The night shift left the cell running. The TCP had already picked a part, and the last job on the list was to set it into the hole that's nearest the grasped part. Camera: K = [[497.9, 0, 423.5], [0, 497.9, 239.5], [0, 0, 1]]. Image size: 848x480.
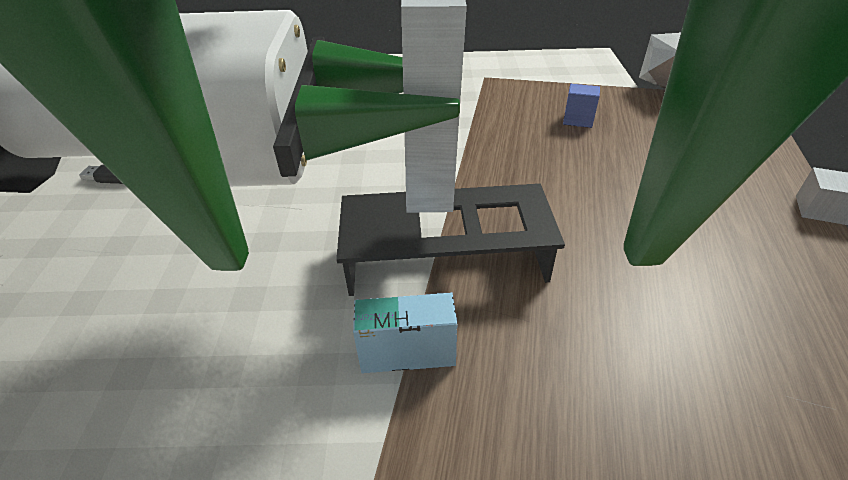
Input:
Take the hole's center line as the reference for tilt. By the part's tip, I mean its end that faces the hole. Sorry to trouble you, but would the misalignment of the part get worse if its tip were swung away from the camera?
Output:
Yes

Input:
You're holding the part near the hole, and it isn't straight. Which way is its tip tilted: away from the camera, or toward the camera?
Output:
away

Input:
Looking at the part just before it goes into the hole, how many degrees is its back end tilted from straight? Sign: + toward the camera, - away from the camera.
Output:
+2.6°

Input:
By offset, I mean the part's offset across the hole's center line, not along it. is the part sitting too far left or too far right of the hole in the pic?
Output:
too far left

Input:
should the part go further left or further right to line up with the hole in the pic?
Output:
further right

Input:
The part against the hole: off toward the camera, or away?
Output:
toward the camera

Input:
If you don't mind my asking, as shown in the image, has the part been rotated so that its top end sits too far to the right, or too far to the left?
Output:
Its top end sits 1.8° too far to the right.

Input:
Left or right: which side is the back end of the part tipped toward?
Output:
Right

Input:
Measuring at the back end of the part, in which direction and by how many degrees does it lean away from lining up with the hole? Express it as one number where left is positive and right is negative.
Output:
-1.8°
